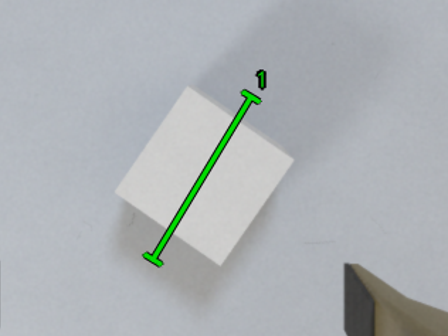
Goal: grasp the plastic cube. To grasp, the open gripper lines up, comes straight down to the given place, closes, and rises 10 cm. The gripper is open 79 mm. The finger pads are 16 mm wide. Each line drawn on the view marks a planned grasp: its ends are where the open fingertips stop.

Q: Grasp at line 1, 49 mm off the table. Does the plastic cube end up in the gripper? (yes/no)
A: yes
